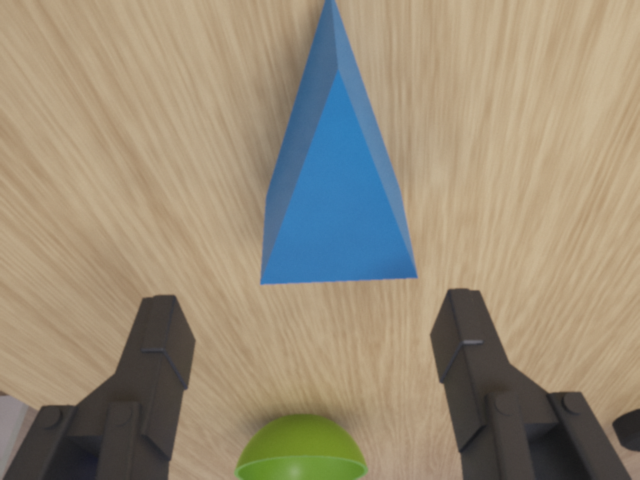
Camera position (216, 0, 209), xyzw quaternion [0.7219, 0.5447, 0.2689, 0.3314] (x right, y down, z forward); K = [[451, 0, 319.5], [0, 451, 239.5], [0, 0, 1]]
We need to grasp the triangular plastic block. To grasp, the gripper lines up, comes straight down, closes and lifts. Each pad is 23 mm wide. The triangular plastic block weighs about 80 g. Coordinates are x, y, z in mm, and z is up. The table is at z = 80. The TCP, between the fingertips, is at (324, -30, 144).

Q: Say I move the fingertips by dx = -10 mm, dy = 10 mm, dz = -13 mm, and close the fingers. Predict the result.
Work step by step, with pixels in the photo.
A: Open fingertips: (211, 255) and (463, 250)
Their height above the table: 51 mm
Way in: clear.
Between the pads: nothing. They close 9 mm short of it.
Answer: The fingers miss it, and close on air.
